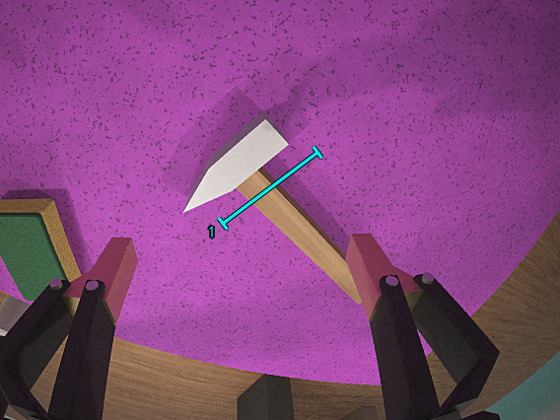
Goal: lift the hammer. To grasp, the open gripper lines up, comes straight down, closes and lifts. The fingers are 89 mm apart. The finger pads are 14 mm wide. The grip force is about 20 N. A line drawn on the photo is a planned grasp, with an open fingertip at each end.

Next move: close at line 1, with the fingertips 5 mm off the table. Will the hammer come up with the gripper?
Yes
